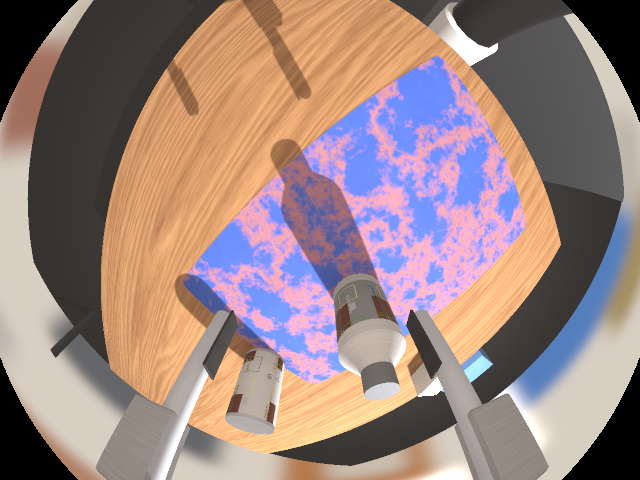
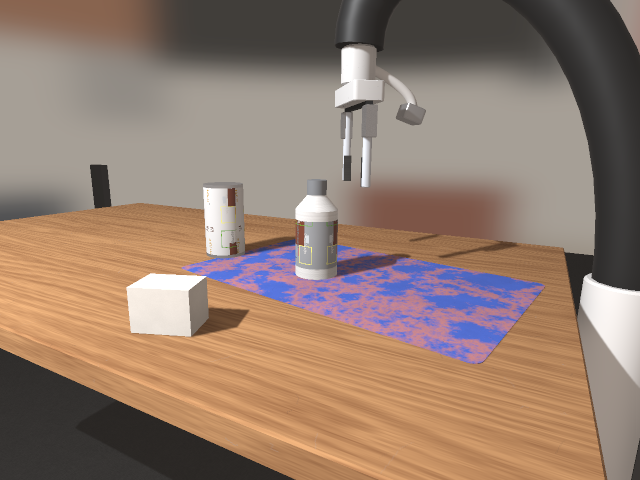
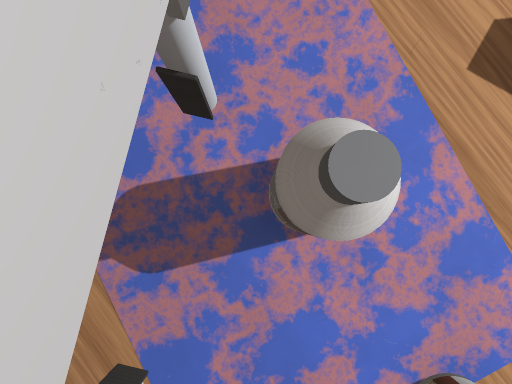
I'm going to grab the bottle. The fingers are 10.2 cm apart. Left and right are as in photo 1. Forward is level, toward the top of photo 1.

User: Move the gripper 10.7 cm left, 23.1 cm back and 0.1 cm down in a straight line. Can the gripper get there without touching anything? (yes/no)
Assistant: no
